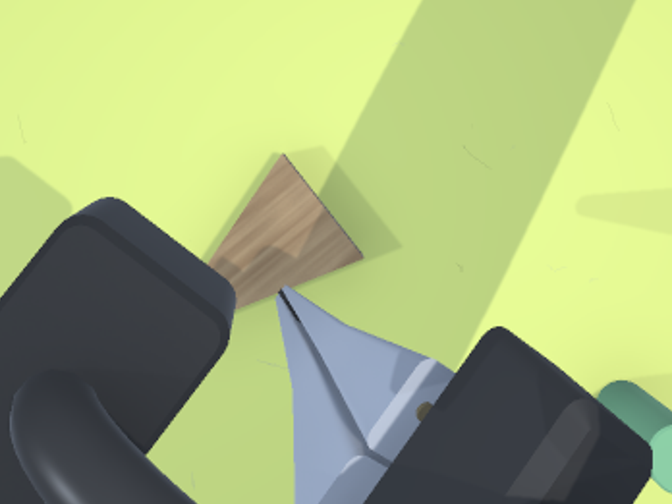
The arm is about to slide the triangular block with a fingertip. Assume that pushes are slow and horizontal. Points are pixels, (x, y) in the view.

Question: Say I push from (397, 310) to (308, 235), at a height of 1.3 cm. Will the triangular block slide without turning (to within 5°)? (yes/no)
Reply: no
